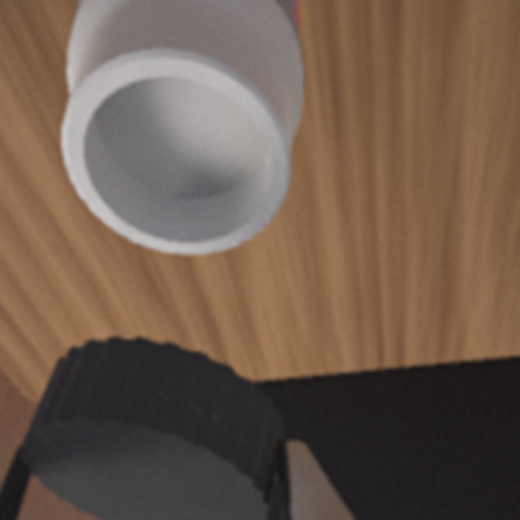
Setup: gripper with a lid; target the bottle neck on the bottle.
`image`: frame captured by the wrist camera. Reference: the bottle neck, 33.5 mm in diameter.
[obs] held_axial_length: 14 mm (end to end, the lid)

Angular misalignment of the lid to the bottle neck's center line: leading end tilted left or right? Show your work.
Leading end at (168, 415)
10 mm back along its center line: (152, 469)
If it were straight, that would be at (163, 470)
The difference has a component of 11.0 px left
At about 6.58 px/mm, that's 11.0 / 6.58 = 1.7 mm
Its rear end leans asin(1.7 / 10) = 10° that way, so its leading end points right
Answer: right

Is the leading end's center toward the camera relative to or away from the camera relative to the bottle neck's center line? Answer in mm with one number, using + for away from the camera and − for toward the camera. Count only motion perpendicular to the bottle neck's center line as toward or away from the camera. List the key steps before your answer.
Leading end at (168, 415), bottle neck at (178, 170)
Gap along the axis ≈ 27.8 mm
Pushed straight on, it lands at (182, 285)
Its miss has a component of 112.0 px away from the camera
Scale that way ≈ 4.78 px/mm
Offset = 112.0 / 4.78 = 23.4 mm
Answer: 23.4

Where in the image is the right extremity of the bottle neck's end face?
(283, 190)

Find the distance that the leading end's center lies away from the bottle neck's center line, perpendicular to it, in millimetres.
23.6
